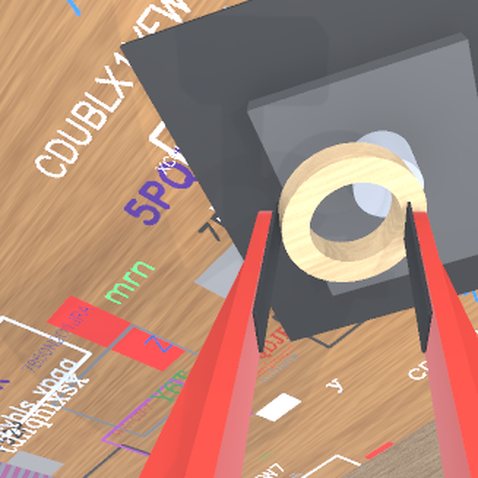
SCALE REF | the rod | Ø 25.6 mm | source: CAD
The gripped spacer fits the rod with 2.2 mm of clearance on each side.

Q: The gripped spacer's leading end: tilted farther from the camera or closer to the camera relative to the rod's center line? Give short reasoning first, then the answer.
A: Leading end at (348, 205)
10 mm back along its center line: (356, 222)
If it were straight, that would be at (351, 224)
The difference has a component of 0.7 px closer to the camera
At about 2.48 px/mm, that's 0.7 / 2.48 = 0.3 mm
Its tail end leans asin(0.3 / 10) = 2° that way, so its leading end points farther from the camera
Answer: farther
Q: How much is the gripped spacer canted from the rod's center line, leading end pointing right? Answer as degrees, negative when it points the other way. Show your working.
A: Leading end at (348, 205)
10 mm back along its center line: (356, 222)
If it were straight, that would be at (351, 224)
The difference has a component of 4.7 px right
At about 3.16 px/mm, that's 4.7 / 3.16 = 1.5 mm
Its tail end leans asin(1.5 / 10) = 9° that way, so its leading end points left
Answer: -9
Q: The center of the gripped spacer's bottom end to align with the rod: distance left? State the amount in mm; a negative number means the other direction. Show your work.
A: Leading end at (348, 205), rod at (388, 188)
Gap along the axis ≈ 11.8 mm
Pushed straight on, it lands at (345, 185)
Its miss has a component of 41.6 px left
Scale that way ≈ 2.79 px/mm
Offset = 41.6 / 2.79 = 14.9 mm
Answer: -14.9
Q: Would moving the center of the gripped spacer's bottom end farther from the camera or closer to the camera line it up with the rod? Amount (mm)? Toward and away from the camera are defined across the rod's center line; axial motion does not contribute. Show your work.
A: Leading end at (348, 205), rod at (388, 188)
Gap along the axis ≈ 11.8 mm
Pushed straight on, it lands at (345, 185)
Its miss has a component of 12.5 px closer to the camera
Scale that way ≈ 2.28 px/mm
Offset = 12.5 / 2.28 = 5.5 mm
Answer: 5.5 mm farther
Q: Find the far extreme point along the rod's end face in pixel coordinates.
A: (394, 215)
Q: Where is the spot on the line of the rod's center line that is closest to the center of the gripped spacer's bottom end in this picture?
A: (394, 208)
